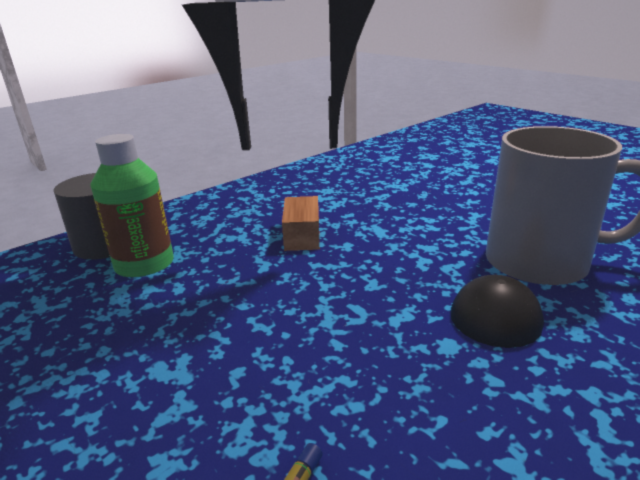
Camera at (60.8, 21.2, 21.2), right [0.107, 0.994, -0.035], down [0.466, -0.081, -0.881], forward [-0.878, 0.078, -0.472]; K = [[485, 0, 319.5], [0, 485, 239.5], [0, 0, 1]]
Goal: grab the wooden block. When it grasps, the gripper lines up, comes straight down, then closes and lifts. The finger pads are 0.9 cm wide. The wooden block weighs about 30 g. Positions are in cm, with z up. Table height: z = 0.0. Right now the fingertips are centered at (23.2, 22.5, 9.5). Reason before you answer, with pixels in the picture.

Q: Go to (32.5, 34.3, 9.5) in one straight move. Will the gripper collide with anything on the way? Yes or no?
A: Path of the gripper's tip: (289, 148) to (480, 178)
Height above the table: 9.5 cm to 9.5 cm
Nothing is in the way.
Answer: No
